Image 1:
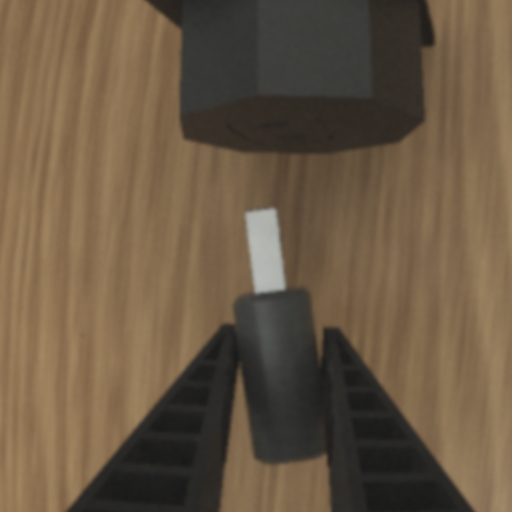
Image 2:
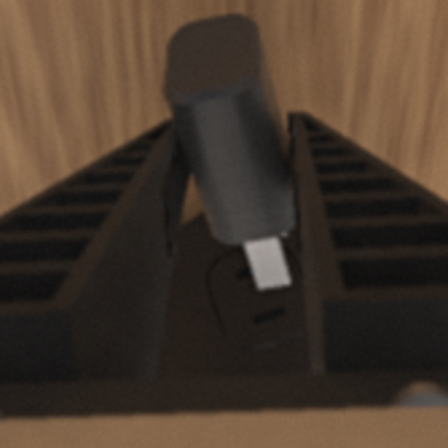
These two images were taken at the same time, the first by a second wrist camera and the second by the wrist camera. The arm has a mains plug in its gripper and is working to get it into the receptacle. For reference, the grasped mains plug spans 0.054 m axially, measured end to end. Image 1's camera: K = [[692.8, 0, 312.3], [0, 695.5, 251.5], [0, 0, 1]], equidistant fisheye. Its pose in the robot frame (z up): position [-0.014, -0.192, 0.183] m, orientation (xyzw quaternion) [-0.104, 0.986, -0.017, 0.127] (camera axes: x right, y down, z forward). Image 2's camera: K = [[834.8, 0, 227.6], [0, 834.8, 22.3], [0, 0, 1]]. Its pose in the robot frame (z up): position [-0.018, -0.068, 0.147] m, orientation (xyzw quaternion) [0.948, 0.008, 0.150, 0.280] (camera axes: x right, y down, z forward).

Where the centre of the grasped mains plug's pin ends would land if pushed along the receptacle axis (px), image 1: x=261, y=124

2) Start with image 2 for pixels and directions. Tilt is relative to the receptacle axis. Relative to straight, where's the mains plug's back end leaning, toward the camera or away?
It's leaning away from the camera.

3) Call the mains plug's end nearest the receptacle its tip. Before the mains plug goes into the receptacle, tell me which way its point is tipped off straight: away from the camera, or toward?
Toward
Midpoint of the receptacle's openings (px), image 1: x=282, y=131

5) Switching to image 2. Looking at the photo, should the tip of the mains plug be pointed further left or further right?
It should be pointed further left.

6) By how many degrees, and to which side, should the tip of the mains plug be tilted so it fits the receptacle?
6° to the left
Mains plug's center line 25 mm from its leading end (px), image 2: x=246, y=171

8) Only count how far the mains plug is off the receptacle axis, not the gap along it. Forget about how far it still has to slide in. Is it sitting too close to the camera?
Yes

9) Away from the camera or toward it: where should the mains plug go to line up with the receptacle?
Away from it
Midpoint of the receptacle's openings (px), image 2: x=259, y=292

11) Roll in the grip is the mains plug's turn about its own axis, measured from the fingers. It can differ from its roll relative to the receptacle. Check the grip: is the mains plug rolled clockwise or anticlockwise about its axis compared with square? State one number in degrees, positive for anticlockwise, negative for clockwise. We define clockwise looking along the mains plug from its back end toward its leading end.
1
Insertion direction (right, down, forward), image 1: [-0.01, -1.00, 0.07]
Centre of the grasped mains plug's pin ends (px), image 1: x=261, y=211
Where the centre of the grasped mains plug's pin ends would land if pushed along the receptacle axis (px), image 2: x=281, y=316

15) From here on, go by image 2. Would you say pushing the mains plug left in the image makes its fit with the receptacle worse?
No
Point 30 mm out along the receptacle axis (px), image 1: x=283, y=259

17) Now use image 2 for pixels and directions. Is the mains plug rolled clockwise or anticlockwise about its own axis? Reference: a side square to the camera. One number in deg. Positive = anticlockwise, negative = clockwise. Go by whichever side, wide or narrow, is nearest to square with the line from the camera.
-11
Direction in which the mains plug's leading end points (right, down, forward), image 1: [-0.12, -0.99, 0.01]
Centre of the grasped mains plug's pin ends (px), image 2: x=273, y=259

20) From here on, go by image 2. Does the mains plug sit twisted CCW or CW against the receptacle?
It sits twisted 16° CW.

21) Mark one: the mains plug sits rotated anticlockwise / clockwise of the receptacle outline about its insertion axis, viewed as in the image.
clockwise
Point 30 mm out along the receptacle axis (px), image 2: x=245, y=202
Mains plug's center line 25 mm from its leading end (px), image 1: x=275, y=324
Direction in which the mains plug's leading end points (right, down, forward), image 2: [0.23, 0.82, 0.53]

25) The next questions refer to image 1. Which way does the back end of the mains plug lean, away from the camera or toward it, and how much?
Away from the camera, 3 degrees.

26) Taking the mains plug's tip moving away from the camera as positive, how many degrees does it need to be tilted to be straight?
3°

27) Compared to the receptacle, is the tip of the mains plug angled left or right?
Left.
